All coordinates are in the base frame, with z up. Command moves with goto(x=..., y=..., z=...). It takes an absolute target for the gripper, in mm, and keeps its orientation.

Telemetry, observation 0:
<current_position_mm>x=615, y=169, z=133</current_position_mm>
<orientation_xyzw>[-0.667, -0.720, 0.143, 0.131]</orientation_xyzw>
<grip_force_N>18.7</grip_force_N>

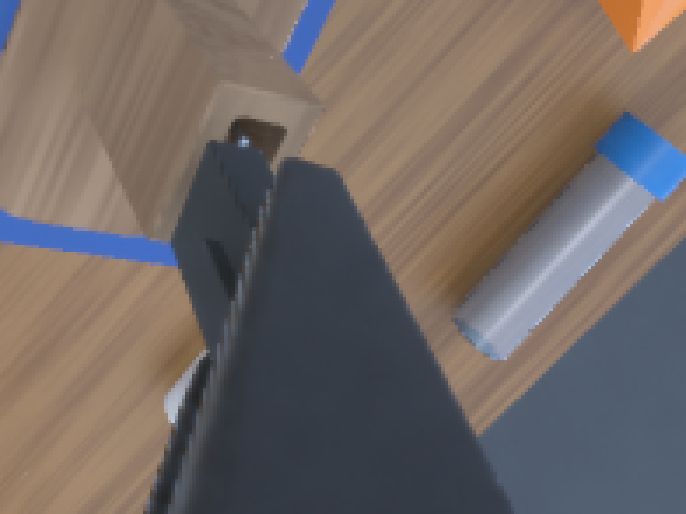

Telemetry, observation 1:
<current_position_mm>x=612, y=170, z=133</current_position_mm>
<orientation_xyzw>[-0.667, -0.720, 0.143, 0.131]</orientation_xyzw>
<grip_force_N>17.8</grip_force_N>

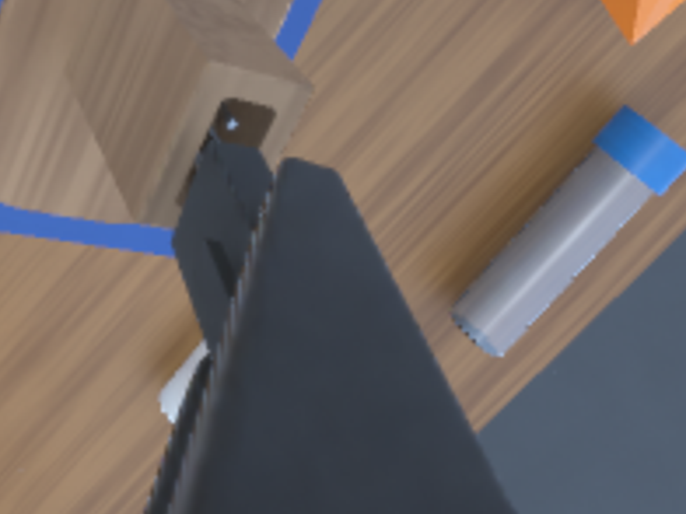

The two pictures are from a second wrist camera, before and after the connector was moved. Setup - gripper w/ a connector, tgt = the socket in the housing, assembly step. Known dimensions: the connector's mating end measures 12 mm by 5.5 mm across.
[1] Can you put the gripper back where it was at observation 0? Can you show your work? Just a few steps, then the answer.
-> Now at x=612, y=170, z=133
Move by x=3, y=-1, z=0
x: 612 + 3 = 615
y: 170 - 1 = 169
z: 133 + 0 = 133
Answer: goto(x=615, y=169, z=133)
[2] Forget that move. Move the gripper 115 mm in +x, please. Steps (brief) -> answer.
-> Now at x=612, y=170, z=133
Move by x=115, y=0, z=0
x: 612 + 115 = 727
y: 170 + 0 = 170
z: 133 + 0 = 133
Answer: goto(x=727, y=170, z=133)
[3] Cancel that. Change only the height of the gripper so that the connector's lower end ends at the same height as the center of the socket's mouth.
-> goto(x=612, y=170, z=129)
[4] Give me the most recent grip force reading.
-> 17.8 N
